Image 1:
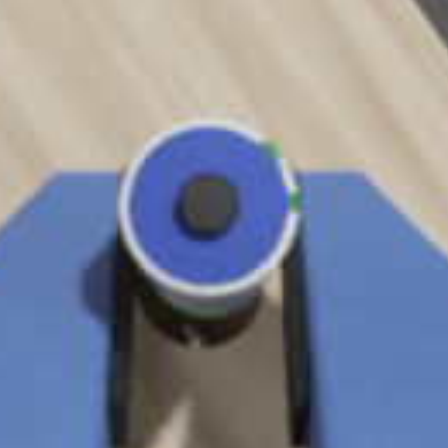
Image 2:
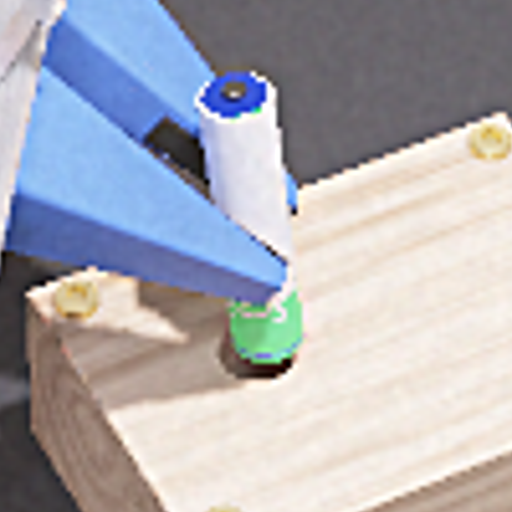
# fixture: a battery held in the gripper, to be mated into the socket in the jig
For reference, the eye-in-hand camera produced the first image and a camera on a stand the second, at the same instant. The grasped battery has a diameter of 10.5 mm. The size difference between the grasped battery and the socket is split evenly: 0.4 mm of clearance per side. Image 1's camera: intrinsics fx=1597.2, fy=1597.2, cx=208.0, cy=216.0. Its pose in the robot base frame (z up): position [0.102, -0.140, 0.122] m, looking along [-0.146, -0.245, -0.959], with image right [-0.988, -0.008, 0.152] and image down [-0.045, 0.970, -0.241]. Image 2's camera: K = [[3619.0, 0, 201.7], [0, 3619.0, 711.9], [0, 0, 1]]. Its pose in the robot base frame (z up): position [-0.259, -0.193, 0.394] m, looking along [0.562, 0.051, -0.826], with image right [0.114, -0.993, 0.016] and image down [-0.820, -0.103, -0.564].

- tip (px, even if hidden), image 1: (208, 256)
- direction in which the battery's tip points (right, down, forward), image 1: [0.00, 0.09, 1.00]
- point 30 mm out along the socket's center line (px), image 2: (262, 213)
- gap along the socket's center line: 3.2 mm
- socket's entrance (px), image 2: (256, 352)
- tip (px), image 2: (269, 340)

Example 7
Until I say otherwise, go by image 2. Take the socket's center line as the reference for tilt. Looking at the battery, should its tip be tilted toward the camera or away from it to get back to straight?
away

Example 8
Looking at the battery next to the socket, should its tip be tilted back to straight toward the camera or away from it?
Its tip should be tilted back away from the camera.
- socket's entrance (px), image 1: (200, 284)
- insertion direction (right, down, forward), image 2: [-0.02, 0.56, 0.83]
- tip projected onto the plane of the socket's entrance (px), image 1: (202, 264)
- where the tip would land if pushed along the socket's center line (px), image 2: (268, 354)
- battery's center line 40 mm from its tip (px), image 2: (238, 118)

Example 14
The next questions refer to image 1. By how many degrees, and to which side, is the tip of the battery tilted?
9° to the right

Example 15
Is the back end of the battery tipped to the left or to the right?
left
